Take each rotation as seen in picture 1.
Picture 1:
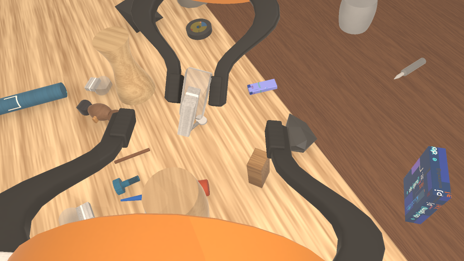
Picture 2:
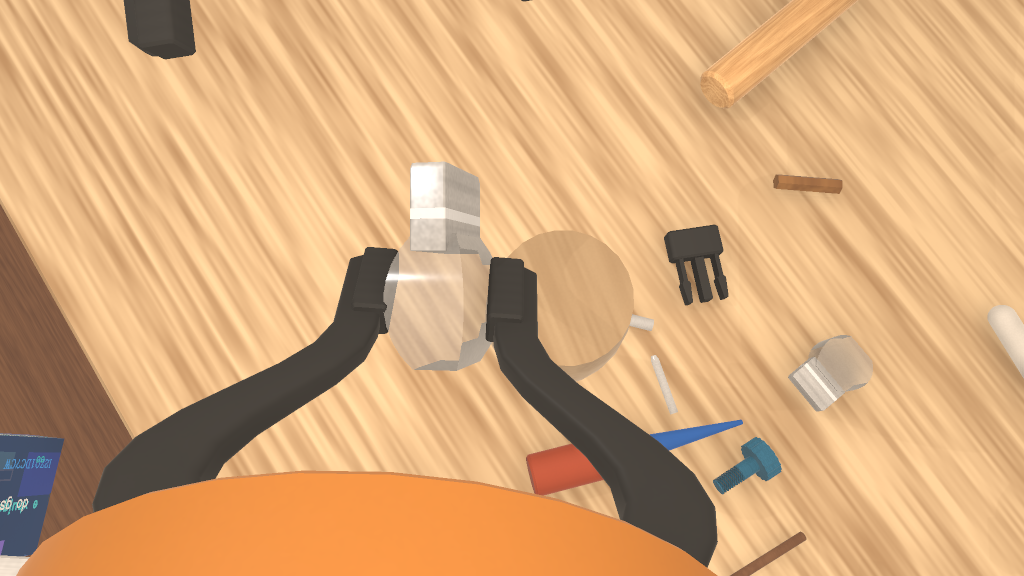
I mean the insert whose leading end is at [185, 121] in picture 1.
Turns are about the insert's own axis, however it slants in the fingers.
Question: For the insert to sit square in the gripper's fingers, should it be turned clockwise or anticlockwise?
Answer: anticlockwise
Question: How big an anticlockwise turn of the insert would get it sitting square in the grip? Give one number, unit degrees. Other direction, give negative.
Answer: +16
